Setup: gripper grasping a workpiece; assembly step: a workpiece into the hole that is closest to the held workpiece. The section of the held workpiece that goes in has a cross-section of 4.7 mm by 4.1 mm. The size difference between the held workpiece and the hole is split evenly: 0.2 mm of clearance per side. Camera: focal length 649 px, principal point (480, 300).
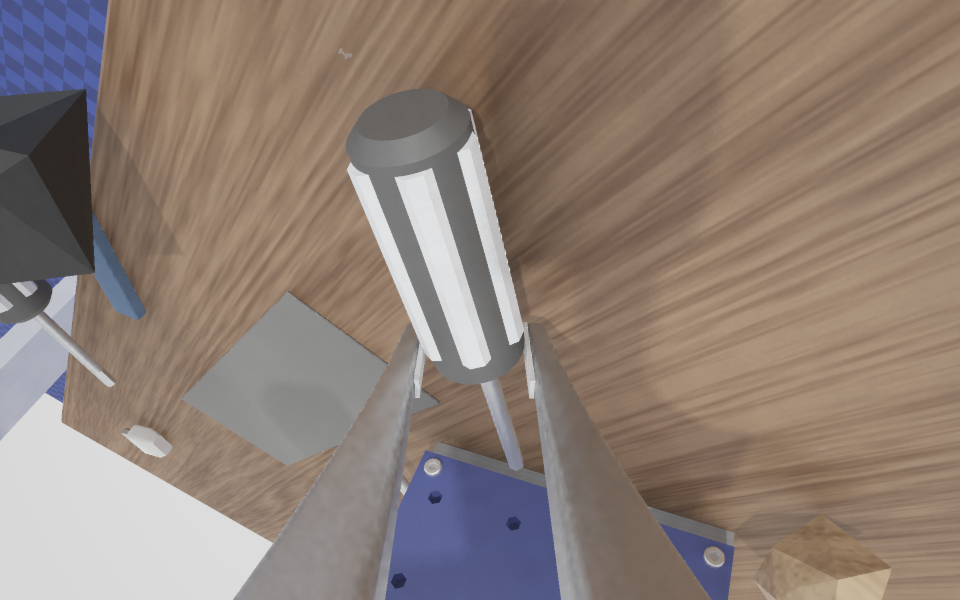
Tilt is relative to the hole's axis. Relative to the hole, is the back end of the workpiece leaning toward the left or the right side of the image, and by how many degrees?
Toward the left side, 6 degrees
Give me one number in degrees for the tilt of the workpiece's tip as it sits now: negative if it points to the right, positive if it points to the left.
-6°
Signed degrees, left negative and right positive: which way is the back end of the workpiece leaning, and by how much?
-6°
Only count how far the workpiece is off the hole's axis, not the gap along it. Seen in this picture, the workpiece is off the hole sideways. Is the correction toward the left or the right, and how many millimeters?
Toward the left, 3.2 mm
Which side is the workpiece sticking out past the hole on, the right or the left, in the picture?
right
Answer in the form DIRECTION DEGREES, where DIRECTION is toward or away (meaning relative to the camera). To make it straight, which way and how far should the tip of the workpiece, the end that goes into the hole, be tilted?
away 4
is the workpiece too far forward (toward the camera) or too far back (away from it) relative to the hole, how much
too far back, 5.2 mm
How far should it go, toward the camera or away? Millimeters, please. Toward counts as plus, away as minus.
+5.2 mm
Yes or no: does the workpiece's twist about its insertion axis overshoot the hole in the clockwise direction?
No
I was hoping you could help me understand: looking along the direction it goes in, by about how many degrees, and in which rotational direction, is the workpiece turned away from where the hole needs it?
21° counterclockwise
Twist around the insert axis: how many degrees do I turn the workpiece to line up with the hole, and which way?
21°, clockwise
